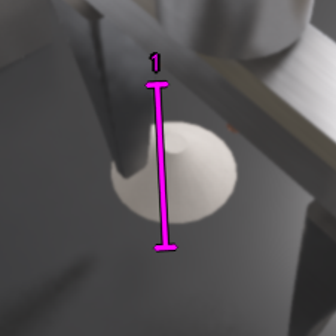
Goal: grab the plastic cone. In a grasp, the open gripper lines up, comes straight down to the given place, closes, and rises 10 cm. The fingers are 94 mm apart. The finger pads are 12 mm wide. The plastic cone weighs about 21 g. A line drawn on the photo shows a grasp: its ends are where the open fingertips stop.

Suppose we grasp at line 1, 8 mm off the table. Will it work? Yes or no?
No
